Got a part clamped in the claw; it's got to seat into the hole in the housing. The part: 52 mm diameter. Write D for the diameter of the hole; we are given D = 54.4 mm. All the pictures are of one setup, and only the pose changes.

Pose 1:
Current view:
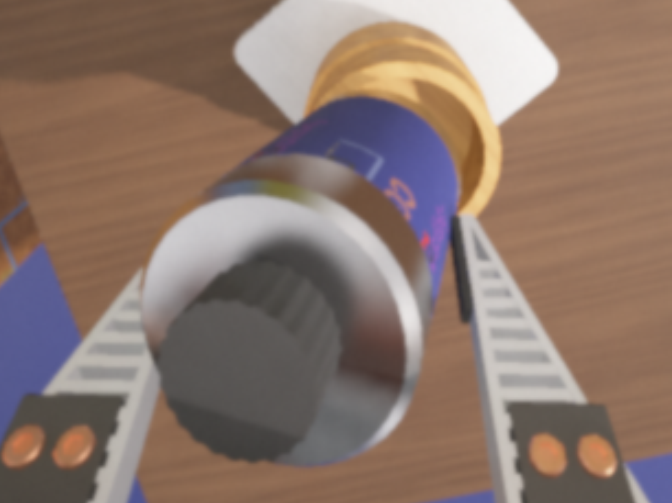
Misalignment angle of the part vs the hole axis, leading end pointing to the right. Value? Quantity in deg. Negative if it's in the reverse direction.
+13
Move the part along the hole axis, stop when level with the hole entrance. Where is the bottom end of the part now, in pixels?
(375, 160)

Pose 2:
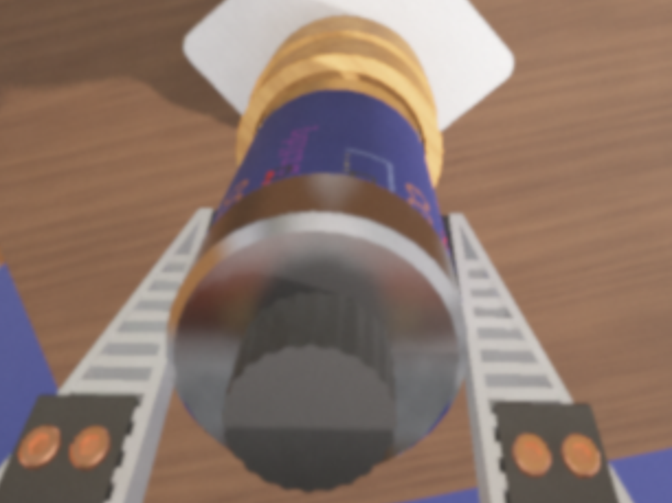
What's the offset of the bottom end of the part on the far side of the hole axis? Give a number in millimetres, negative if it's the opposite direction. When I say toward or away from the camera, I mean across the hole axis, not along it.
0.0
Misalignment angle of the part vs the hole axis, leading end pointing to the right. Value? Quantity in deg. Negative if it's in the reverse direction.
0
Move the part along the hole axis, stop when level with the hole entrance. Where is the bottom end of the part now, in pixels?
(339, 154)

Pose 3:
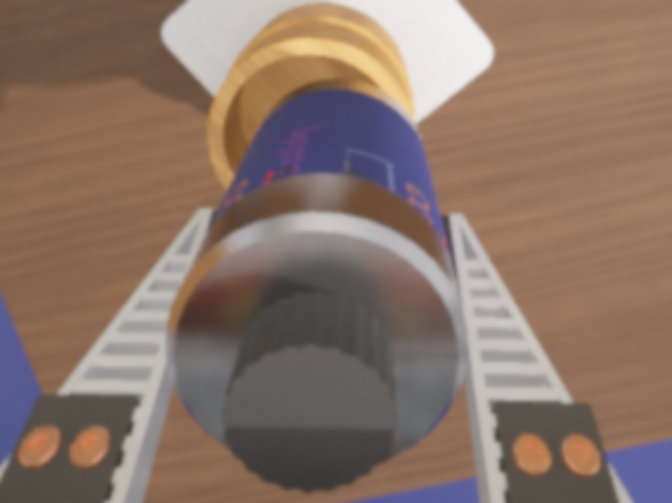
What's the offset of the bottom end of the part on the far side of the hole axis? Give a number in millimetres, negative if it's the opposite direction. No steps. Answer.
+3.4
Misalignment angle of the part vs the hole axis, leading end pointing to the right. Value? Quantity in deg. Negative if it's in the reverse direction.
0
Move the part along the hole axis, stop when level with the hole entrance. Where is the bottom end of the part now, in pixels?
(339, 154)

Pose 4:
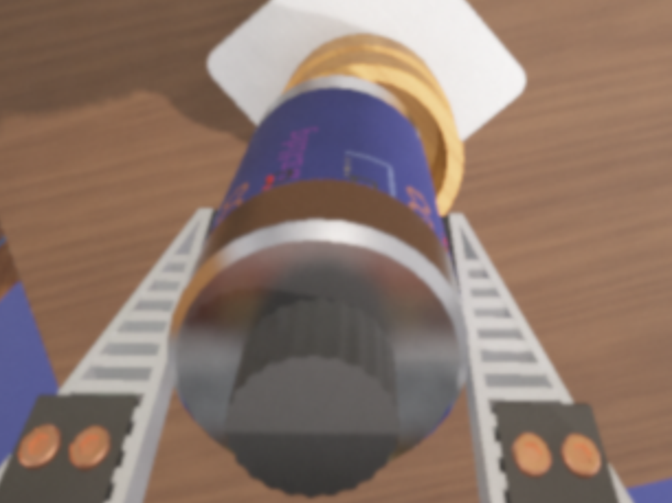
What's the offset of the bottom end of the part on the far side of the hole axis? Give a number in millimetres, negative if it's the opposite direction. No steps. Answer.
-5.2
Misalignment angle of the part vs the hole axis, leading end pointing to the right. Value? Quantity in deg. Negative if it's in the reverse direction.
0
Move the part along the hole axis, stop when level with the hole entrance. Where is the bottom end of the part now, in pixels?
(338, 145)

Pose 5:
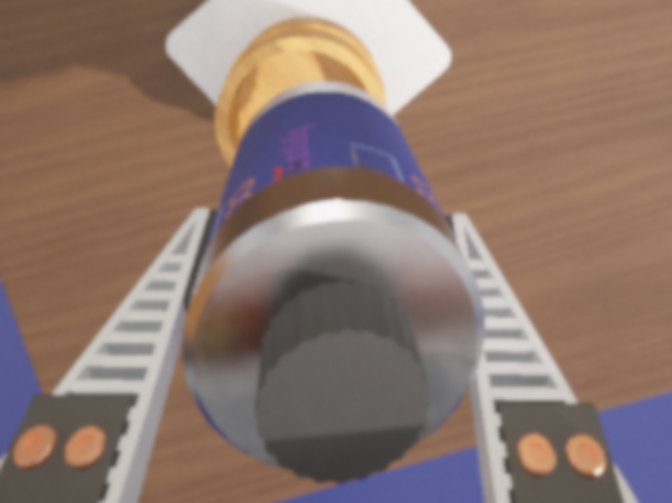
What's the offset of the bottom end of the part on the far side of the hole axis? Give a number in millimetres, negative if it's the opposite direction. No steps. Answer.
+0.4
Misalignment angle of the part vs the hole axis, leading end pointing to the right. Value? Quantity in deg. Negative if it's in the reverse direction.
-3
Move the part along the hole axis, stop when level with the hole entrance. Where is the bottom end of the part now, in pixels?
(323, 124)

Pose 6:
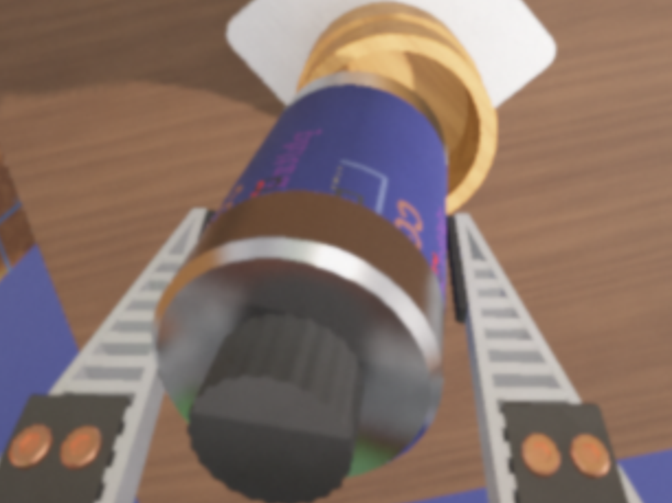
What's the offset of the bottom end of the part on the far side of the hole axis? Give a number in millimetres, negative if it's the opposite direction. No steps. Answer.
+2.1
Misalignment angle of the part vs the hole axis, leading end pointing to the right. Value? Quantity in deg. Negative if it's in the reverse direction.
+8
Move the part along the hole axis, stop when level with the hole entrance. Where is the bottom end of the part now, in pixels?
(361, 143)

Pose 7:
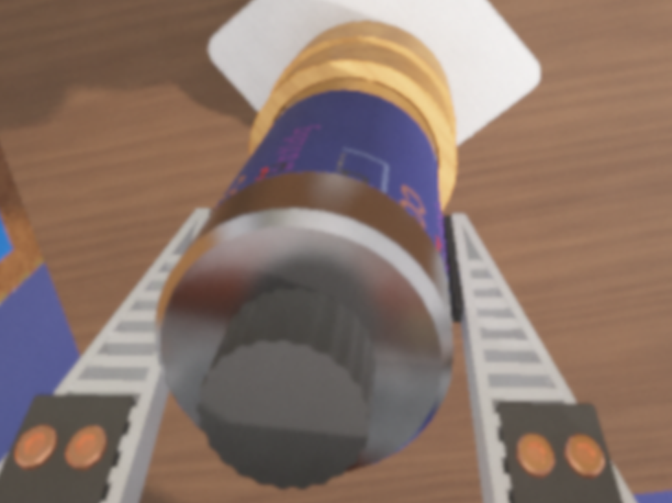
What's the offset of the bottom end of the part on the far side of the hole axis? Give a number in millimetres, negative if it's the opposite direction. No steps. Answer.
-0.9
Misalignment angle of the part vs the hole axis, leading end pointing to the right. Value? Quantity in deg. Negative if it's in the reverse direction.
0
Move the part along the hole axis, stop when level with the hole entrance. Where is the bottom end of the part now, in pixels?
(351, 159)

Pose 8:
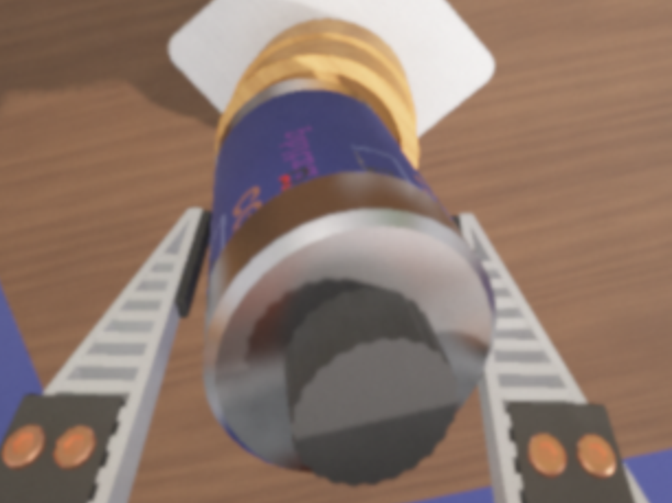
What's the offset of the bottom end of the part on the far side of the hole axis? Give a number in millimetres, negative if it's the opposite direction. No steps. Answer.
-0.3
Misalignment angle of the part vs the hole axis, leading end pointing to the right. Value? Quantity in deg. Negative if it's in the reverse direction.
-13
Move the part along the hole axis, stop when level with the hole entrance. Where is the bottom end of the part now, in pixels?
(305, 150)
